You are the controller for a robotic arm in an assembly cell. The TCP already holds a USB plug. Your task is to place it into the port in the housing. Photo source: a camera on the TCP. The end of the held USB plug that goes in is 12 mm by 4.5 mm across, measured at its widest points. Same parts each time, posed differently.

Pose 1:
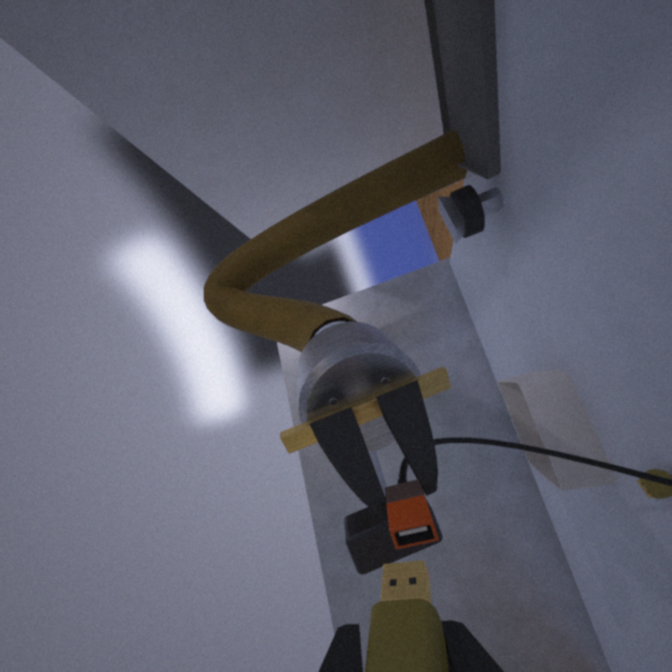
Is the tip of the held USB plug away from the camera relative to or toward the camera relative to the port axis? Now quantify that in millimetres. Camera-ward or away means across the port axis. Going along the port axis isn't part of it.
3.1 mm toward
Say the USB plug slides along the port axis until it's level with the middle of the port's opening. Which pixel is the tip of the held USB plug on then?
(399, 528)
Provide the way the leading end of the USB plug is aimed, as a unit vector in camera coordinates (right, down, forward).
[0.24, -0.14, 0.96]

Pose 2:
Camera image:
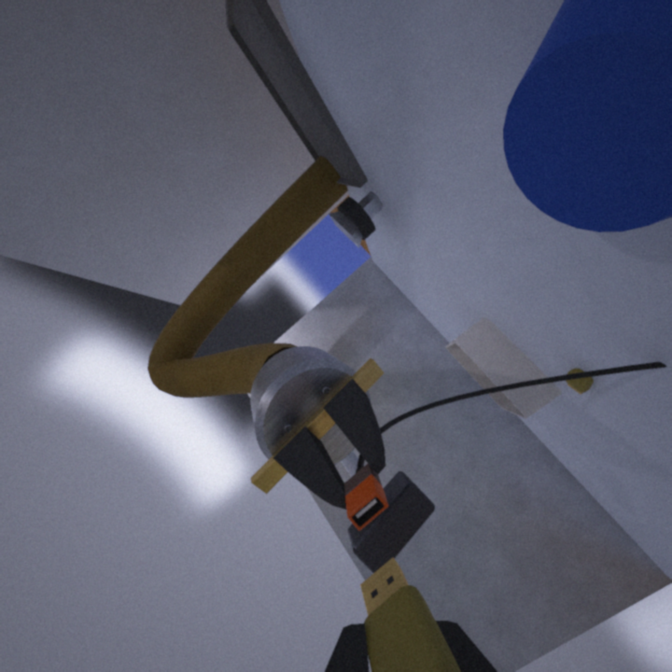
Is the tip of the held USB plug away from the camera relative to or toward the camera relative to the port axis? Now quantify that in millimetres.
1.7 mm away
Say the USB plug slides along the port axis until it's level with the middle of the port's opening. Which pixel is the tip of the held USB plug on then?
(368, 516)
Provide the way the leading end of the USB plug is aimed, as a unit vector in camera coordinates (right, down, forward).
[-0.12, 0.08, 0.99]

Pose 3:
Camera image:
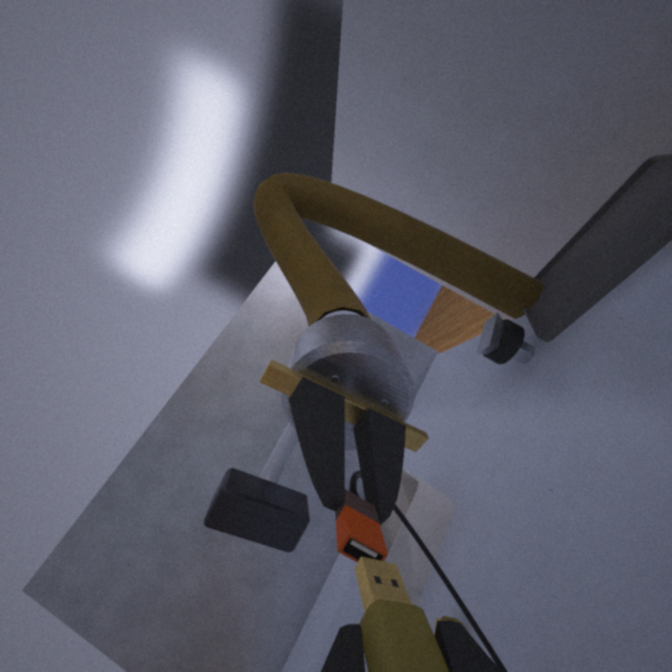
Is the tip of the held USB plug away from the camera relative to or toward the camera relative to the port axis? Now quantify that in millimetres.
4.0 mm toward
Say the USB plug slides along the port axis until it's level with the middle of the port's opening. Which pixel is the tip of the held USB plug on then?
(370, 539)
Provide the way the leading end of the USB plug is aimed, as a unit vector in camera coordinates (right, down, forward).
[-0.18, -0.20, 0.96]

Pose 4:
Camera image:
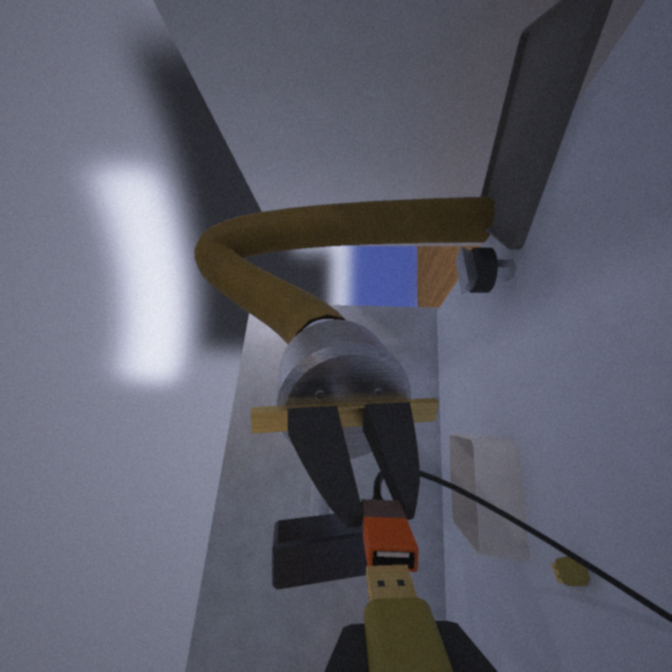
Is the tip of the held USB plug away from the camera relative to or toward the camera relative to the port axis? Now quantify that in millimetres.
0.3 mm away
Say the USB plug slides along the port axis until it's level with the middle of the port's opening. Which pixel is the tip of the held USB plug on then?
(384, 563)
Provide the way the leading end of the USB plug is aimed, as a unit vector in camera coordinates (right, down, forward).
[-0.01, 0.00, 1.00]
